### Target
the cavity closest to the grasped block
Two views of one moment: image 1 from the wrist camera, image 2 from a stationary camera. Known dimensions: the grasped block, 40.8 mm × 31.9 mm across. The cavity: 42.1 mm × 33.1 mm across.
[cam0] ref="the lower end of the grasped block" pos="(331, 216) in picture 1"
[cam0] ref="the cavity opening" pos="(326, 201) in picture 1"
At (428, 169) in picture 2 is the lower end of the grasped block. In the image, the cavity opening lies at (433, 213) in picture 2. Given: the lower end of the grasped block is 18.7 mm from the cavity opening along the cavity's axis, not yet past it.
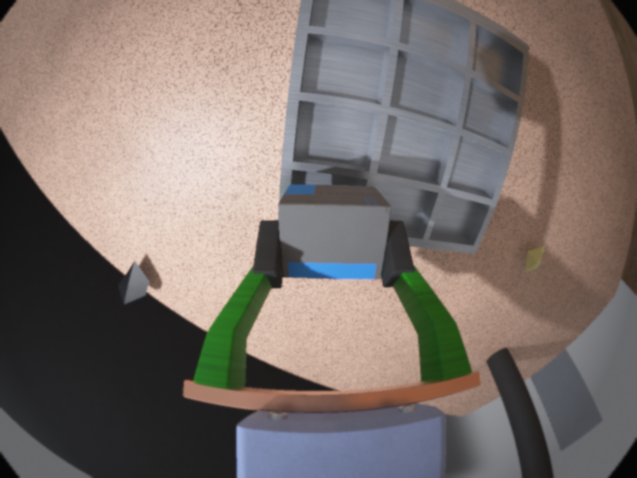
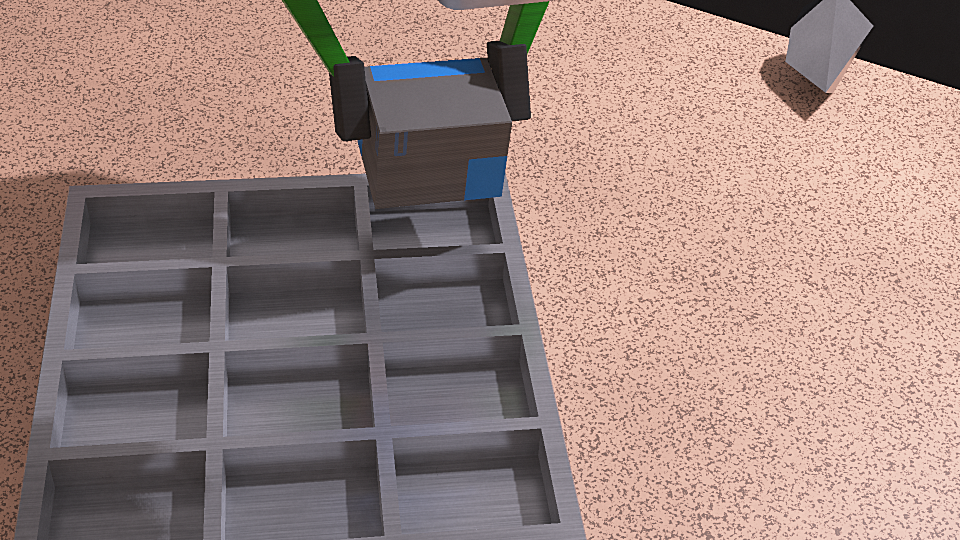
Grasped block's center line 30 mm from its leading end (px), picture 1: (333, 243)
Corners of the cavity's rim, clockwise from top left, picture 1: (291, 169), (367, 179), (356, 231), (287, 223)
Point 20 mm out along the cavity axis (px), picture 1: (327, 216)
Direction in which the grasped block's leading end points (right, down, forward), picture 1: [0.04, -0.43, 0.90]
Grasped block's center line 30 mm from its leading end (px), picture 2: (434, 97)
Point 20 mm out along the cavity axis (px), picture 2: (434, 166)
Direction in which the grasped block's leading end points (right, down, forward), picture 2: [-0.09, 0.69, 0.72]
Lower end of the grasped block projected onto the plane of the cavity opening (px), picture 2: (427, 214)
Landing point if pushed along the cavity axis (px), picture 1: (329, 202)

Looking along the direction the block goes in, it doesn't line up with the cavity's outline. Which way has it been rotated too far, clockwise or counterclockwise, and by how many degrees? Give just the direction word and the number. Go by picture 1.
counterclockwise 7

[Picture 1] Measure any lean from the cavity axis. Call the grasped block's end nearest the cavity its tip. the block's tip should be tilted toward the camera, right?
yes

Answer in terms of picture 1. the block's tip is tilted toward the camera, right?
no
